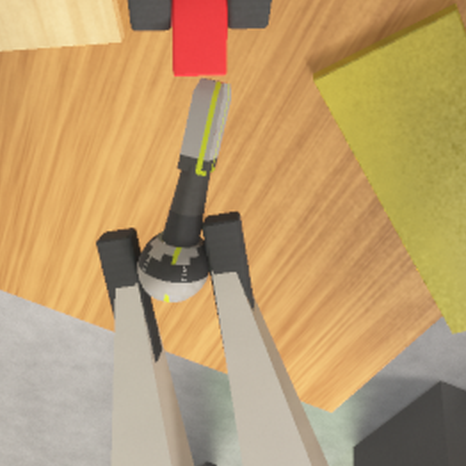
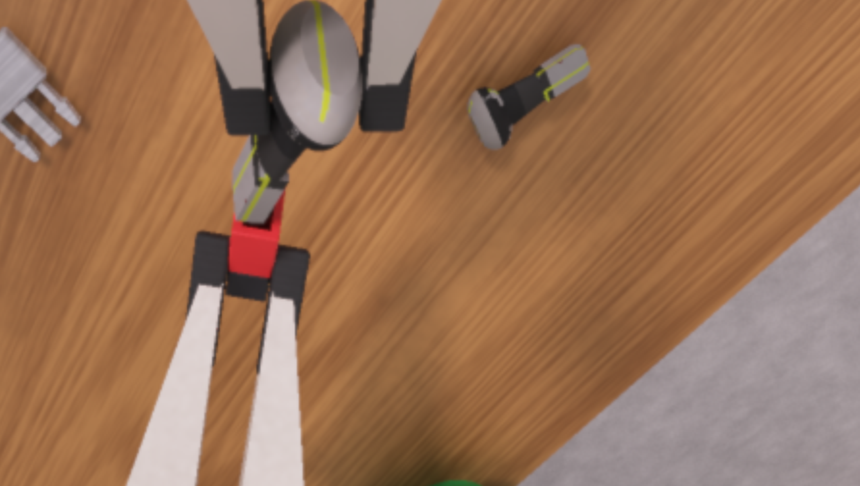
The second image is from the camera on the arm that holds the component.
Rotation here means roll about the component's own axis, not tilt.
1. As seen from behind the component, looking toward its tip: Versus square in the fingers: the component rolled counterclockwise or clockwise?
counterclockwise
